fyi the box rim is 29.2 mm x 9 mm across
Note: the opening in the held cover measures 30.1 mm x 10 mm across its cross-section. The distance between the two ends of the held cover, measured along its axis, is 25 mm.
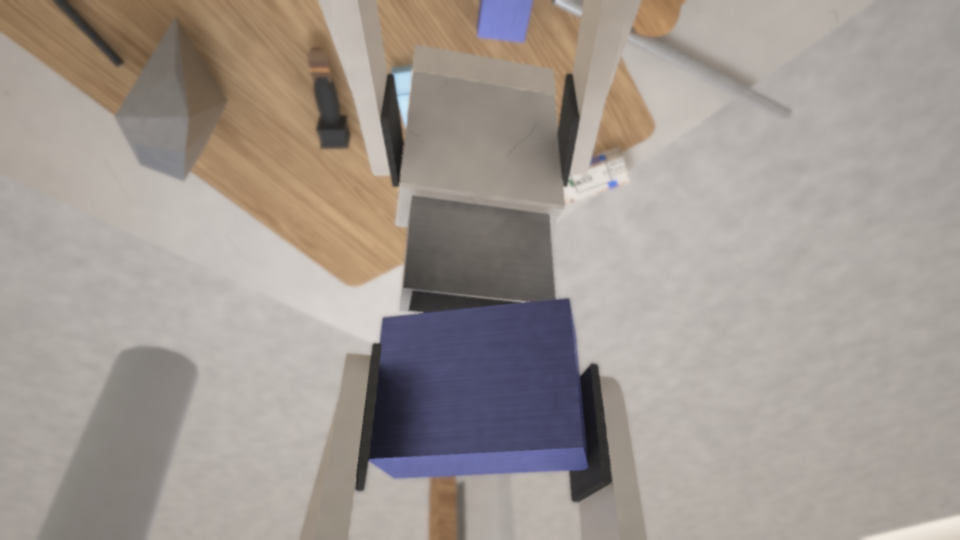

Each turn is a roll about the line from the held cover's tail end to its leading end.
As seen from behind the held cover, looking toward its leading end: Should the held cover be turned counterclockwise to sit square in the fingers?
No
